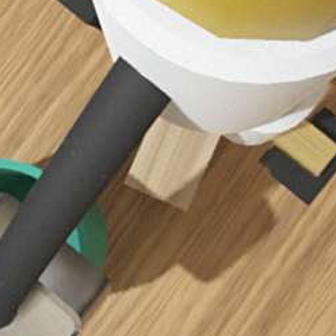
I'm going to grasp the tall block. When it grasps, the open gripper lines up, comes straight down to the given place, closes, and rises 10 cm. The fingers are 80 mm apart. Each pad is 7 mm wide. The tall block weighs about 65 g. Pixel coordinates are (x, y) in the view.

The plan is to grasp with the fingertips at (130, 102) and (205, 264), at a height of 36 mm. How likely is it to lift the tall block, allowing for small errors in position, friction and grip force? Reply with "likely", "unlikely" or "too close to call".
too close to call
